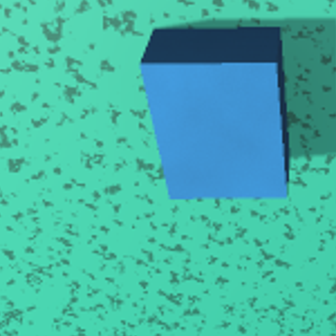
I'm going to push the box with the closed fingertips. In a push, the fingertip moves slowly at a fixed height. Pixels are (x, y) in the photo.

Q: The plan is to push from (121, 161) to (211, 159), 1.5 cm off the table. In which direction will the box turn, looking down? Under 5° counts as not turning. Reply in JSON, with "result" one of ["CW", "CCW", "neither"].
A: {"result": "CCW"}
